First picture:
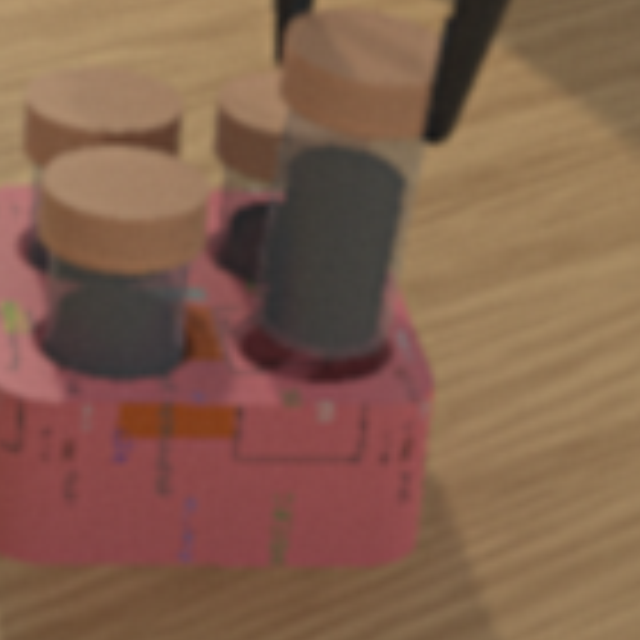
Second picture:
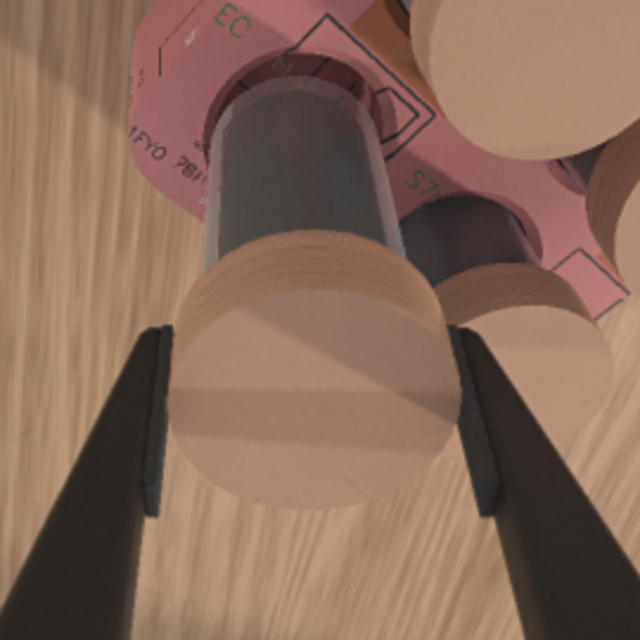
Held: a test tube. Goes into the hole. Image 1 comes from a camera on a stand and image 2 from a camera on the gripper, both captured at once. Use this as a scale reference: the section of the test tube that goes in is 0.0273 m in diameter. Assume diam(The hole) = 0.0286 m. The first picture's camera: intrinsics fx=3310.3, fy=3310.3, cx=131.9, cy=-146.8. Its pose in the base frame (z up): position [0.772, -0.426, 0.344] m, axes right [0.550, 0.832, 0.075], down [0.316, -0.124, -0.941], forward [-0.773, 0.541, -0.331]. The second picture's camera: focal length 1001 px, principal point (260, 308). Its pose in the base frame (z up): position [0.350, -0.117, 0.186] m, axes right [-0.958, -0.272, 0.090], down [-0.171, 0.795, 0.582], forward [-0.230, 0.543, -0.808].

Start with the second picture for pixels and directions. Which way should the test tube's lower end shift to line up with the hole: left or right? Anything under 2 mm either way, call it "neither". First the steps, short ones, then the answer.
Tip at (294, 152), hole at (300, 140)
Gap along the axis ≈ 4.8 mm
Pushed straight in, it lands at (291, 139)
Its miss has a component of 9.1 px left
Scale that way ≈ 6.04 px/mm
Offset = 9.1 / 6.04 = 1.5 mm
Answer: neither
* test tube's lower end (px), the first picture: (319, 325)
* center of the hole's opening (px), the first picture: (311, 344)
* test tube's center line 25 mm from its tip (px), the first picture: (339, 215)
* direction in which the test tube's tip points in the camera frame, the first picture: [-0.14, 0.92, 0.38]
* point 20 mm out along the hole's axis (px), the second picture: (317, 199)
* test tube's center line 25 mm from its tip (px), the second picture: (300, 233)
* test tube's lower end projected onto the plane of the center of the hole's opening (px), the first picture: (317, 347)

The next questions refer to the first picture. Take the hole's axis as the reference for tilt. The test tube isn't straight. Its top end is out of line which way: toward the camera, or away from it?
toward

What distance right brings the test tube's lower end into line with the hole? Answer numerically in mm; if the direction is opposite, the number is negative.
-1.2

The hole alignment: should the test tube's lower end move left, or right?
left
